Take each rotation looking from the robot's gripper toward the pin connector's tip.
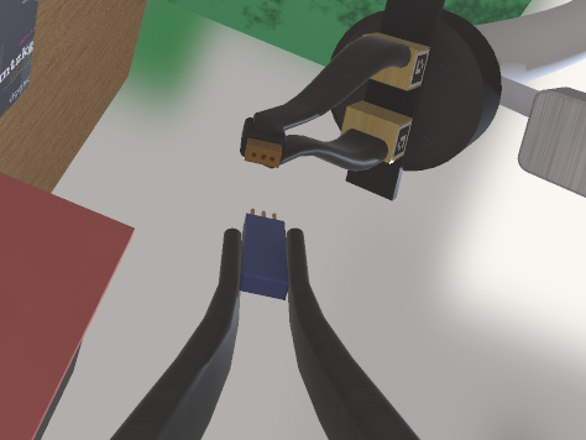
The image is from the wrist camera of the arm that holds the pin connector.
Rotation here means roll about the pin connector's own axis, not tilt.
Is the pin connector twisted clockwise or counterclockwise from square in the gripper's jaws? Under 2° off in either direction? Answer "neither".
Clockwise
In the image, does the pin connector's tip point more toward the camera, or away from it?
Away
